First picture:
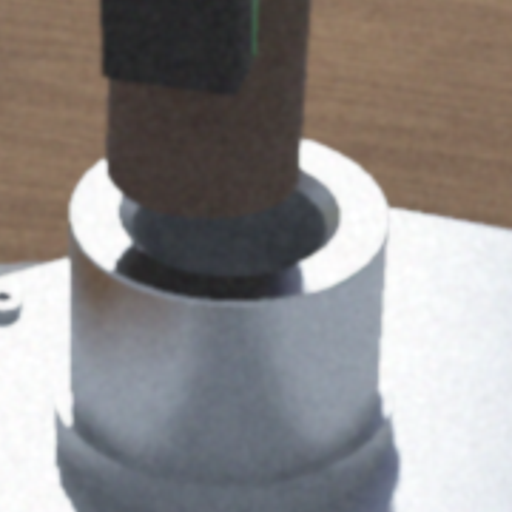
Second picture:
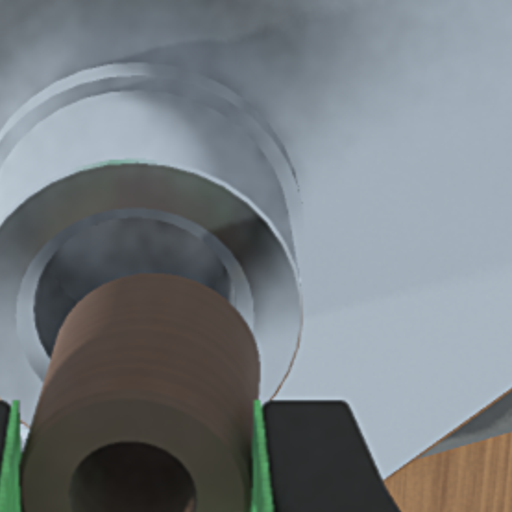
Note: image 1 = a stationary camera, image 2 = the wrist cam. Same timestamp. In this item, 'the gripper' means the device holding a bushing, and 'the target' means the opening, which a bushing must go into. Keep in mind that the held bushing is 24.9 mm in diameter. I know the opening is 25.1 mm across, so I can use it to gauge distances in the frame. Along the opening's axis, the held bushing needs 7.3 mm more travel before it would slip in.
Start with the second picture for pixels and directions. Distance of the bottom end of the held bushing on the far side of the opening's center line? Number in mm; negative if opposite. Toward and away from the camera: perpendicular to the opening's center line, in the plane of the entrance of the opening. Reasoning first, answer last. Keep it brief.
The second picture: leading end at (156, 368), opening at (135, 318)
The first picture: leading end at (202, 171), opening at (229, 212)
Let g be the gap along the axis, d the offset away from the second picture's camera, and s the offset to the right in the second picture
s ≈ 2.7 mm
In the second picture it looks 5.9 mm out along the axis: 0.42 g + 0.91 d - 0.01 s = 5.9
In the first picture it looks 5.1 mm out along the axis: 0.84 g + 0.12 d - 0.53 s = 5.1
Solving: g = 7.3 mm, d = 3.1 mm
So: +3.1
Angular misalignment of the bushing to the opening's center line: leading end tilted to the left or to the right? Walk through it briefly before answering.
Leading end at (156, 368)
30 mm back along its center line: (133, 493)
If it were straight, that would be at (156, 494)
The difference has a component of 23.1 px to the left
At about 9.53 px/mm, that's 23.1 / 9.53 = 2.4 mm
Its tail end leans asin(2.4 / 30) = 5° that way, so its leading end points to the right
So: Right
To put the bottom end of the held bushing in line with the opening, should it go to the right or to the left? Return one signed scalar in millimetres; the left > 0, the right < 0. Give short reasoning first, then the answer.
Leading end at (156, 368), opening at (135, 318)
Gap along the axis ≈ 7.3 mm
Pushed straight in, it lands at (156, 341)
Its miss has a component of 21.9 px to the right
Scale that way ≈ 8.15 px/mm
Offset = 21.9 / 8.15 = 2.7 mm
So: +2.7
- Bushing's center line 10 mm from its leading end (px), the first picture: (206, 100)
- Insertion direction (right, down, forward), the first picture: [-0.05, 0.88, 0.46]
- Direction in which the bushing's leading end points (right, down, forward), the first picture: [-0.06, 0.92, 0.39]
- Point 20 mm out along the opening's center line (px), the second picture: (133, 392)
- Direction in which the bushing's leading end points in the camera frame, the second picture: [0.08, -0.47, 0.88]
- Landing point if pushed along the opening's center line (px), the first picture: (201, 219)
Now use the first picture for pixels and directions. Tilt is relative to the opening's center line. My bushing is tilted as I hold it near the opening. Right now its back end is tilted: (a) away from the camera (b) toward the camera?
a
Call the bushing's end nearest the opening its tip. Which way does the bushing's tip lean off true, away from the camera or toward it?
Toward
